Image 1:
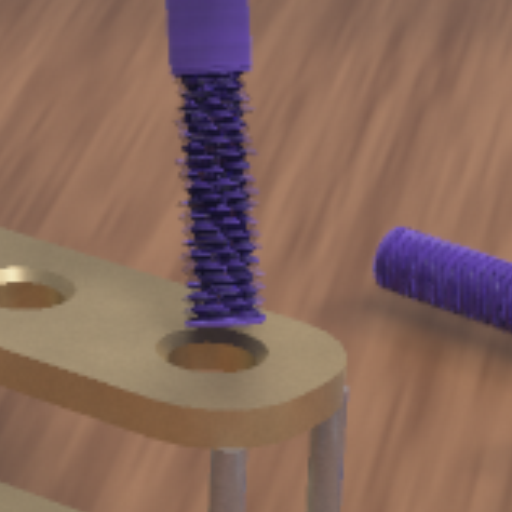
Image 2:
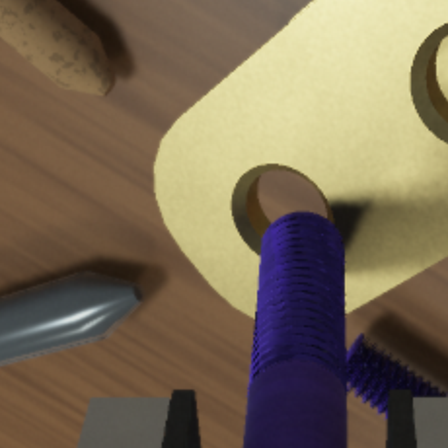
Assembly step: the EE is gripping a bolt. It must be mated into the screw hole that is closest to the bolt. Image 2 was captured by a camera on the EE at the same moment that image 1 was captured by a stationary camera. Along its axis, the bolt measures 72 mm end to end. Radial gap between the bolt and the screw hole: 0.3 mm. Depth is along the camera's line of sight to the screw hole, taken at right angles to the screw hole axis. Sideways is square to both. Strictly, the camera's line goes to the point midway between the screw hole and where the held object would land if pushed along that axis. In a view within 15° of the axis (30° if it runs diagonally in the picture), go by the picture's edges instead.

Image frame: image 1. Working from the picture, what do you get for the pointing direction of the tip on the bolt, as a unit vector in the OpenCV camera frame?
[0.06, 1.00, 0.03]
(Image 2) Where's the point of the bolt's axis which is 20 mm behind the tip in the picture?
(300, 325)
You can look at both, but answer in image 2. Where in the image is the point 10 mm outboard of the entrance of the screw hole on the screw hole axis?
(253, 251)
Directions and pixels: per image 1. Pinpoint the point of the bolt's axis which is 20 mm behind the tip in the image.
(217, 183)
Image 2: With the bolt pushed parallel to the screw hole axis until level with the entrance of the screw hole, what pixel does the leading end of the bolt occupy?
(308, 241)
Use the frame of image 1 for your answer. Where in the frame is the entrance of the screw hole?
(211, 350)
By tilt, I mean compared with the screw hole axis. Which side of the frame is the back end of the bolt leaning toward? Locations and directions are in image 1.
Left
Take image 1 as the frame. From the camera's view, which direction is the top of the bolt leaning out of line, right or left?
Left
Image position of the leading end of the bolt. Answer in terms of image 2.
(303, 247)
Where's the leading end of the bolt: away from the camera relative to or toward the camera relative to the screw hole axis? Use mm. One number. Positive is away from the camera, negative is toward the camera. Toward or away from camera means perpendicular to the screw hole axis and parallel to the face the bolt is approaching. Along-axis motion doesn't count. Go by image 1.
+5
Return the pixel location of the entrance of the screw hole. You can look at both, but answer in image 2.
(282, 217)
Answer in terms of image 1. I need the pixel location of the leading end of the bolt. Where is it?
(225, 324)
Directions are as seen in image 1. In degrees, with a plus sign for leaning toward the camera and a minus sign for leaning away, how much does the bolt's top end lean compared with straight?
-19.7°
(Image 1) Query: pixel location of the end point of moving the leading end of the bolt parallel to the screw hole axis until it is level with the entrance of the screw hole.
(224, 337)
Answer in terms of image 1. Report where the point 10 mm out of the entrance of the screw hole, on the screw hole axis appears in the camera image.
(214, 284)
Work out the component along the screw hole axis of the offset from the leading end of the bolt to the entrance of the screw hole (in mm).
2
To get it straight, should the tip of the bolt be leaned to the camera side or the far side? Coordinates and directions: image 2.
Lean it 12.8° to the camera side.
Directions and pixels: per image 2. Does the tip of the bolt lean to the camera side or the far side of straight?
It leans to the far side, by 12.8°.
